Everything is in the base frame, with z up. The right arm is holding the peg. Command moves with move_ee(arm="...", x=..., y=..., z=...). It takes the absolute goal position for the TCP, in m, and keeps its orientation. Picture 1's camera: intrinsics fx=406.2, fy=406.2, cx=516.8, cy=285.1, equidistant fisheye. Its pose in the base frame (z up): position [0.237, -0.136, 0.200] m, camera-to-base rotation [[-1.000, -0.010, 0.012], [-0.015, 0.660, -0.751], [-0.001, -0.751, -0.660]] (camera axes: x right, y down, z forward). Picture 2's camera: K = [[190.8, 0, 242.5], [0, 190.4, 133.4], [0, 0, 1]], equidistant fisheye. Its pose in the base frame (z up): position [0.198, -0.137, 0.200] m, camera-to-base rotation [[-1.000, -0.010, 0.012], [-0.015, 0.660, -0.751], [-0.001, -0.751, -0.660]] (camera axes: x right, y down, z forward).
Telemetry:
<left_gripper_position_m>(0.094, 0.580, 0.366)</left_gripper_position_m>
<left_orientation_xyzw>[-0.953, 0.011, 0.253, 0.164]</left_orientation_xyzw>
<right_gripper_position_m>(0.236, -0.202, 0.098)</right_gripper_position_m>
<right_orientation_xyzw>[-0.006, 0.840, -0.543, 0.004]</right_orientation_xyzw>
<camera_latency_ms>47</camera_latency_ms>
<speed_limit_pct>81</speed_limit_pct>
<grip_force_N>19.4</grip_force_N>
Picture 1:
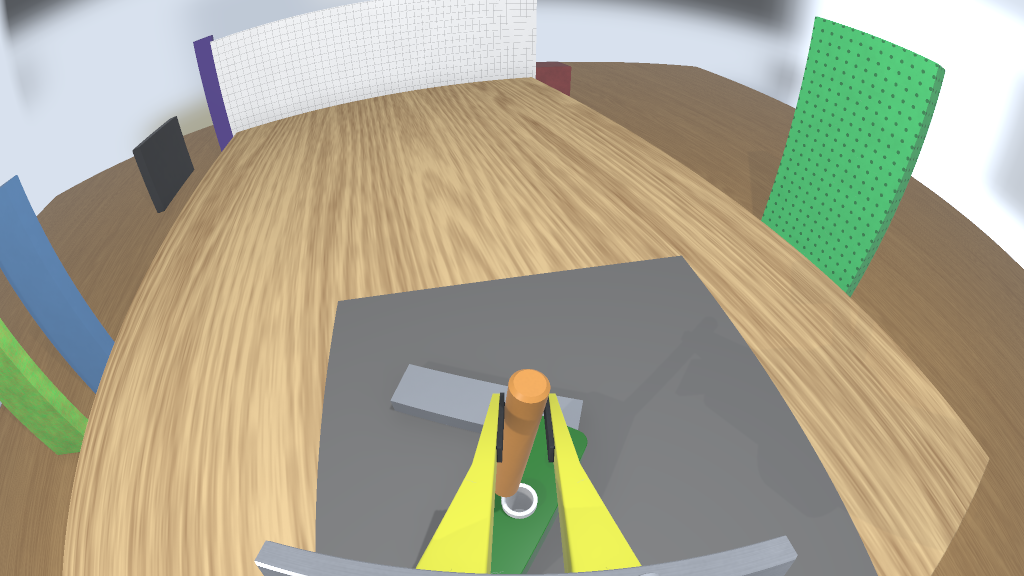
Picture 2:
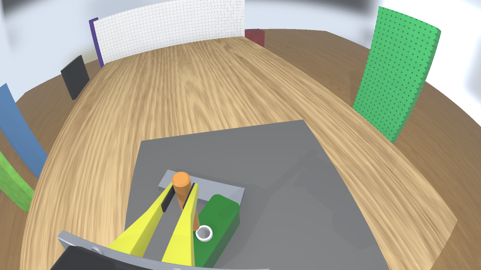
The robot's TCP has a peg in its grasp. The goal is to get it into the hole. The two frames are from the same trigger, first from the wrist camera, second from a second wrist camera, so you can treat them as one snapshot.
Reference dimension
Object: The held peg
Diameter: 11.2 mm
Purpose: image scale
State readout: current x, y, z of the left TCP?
(0.094, 0.580, 0.366)
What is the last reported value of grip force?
19.4 N
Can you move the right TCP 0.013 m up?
move_ee(arm="right", x=0.236, y=-0.202, z=0.111)
